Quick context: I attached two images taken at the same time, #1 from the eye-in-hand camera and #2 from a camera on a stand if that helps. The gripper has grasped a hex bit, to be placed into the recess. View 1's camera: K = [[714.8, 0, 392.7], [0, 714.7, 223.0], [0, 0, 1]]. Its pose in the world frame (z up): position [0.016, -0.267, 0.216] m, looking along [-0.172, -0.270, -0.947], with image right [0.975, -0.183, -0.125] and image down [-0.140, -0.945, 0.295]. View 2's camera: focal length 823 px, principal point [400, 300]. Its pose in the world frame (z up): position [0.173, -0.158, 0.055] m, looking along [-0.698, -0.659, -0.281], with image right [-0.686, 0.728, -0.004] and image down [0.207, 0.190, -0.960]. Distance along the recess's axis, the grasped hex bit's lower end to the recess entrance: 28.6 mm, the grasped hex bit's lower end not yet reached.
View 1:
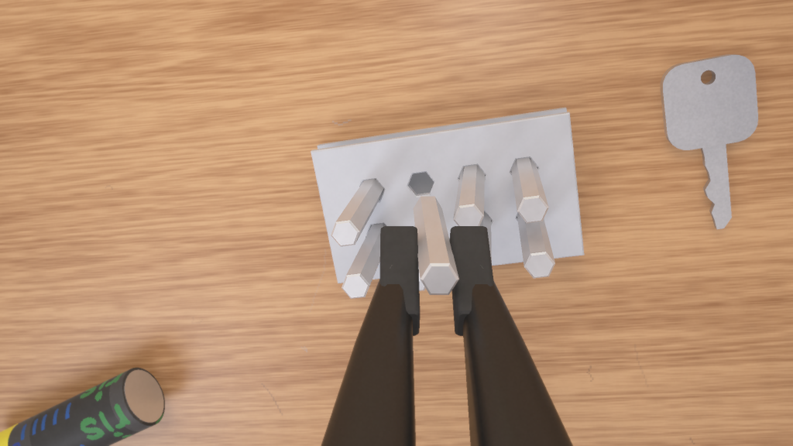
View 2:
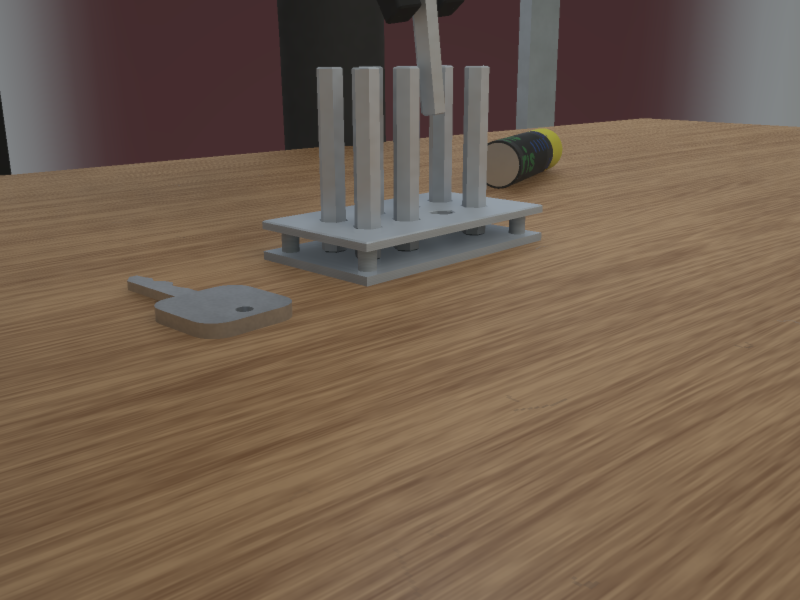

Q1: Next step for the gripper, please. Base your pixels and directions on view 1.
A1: Swing the hex bit's tail end 7° left, pivoting on its leading end. Roll it 10° counterclockwise, as seen from its tail end. Shift the hex bit 4.2 mm left and 1.0 mm down in the image. Then push it straight in.
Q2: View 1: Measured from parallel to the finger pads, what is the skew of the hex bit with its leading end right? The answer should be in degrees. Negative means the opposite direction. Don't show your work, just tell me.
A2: 0
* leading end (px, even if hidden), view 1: [427, 207]
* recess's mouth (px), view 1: [421, 184]
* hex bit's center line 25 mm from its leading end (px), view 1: [432, 238]
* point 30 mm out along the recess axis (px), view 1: [410, 212]
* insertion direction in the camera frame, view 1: [0.13, -0.29, 0.95]
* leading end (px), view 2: [433, 113]
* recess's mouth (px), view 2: [441, 211]
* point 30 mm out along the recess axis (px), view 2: [442, 108]
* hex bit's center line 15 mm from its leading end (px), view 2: [428, 59]
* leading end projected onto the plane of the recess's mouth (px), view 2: [432, 214]
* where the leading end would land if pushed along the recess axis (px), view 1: [435, 181]
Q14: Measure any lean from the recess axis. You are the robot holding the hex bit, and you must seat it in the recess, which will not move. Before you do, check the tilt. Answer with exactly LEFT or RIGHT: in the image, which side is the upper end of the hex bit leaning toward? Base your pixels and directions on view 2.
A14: LEFT
